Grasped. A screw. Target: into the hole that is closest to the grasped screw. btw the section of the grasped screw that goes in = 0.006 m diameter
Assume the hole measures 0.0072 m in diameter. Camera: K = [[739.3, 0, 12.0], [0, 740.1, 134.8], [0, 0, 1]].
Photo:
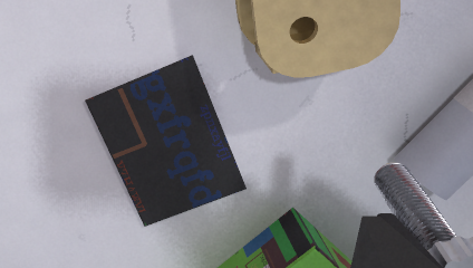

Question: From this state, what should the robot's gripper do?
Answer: Swing the screw's back end 6.1° right, pivoting on its leading end. Shift the screw 6 mm right and 5 mm up in the image. Then slide it straight in.
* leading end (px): x=391, y=176
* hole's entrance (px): x=303, y=30
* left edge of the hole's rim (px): x=289, y=30
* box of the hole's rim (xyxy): [289, 16, 317, 43]
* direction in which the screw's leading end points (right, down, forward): [0.16, -0.40, 0.90]
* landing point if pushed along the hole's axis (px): x=278, y=49
